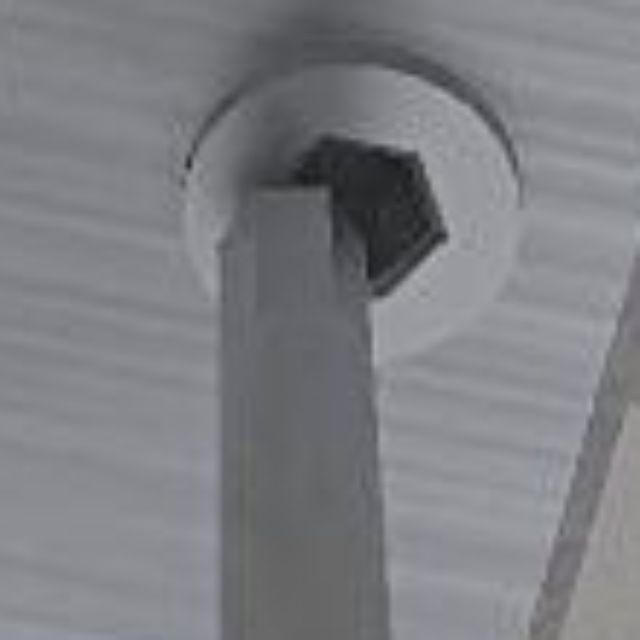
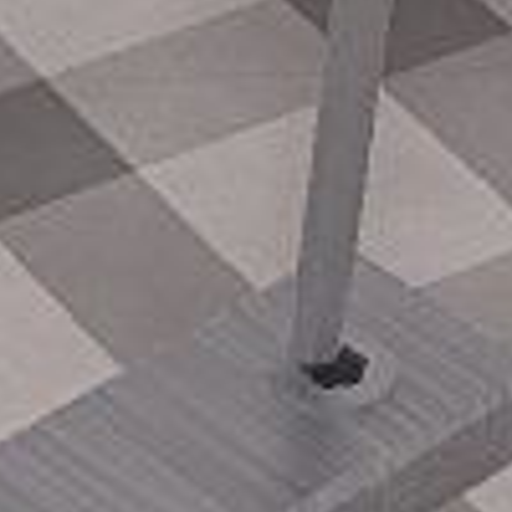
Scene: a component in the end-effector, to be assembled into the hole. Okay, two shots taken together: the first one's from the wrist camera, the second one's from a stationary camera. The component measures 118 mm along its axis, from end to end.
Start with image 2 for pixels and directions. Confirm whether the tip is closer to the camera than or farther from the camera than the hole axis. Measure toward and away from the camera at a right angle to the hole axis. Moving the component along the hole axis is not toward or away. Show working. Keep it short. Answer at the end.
Image 2: tip at (314, 350), hole at (334, 365)
Image 1: tip at (291, 239), hole at (352, 218)
Let g be the gap along the axis, d the offset away from image 2's camera, and s the offset to the right in image 2
s ≈ -2.2 mm
In image 2 it looks 1.4 mm out along the axis: 0.76 g + 0.65 d = 1.4
In image 1 it looks 1.0 mm out along the axis: 0.48 g - 0.75 d - 0.46 s = 1.0
Solving: g = 1.2 mm, d = 0.8 mm
Answer: Farther
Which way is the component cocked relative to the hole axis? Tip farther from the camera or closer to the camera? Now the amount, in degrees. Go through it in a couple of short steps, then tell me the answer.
If it were straight, the component would be seen about 50° from end-on
It's seen about 48° from end-on
Its tail end leans 50 - 48 = 2° closer to the camera, so its tip points farther from the camera
Answer: 2 degrees farther
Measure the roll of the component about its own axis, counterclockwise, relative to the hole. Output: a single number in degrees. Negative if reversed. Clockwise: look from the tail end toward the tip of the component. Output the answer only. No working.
+12
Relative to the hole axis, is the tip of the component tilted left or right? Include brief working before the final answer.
Tip at (314, 350)
30 mm back along its center line: (344, 131)
If it were straight, that would be at (333, 123)
The difference has a component of 11.2 px right
At about 9.93 px/mm, that's 11.2 / 9.93 = 1.1 mm
Its tail end leans asin(1.1 / 30) = 2° that way, so its tip points left
Answer: Left
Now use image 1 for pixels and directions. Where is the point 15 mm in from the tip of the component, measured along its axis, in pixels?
(298, 445)
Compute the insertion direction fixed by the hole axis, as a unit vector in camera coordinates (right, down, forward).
[0.02, -0.51, 0.86]
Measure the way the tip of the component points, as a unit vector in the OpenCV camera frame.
[-0.03, -0.52, 0.86]
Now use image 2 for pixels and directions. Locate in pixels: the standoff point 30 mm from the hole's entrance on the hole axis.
(354, 139)
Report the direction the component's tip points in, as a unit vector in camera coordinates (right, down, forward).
[-0.05, 0.71, 0.70]
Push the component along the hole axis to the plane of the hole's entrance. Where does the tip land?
(313, 358)
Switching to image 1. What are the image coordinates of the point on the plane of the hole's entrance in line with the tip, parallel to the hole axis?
(291, 226)
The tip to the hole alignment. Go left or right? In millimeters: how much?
2.3 mm right
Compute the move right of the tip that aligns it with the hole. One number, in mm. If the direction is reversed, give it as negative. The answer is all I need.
+2.3
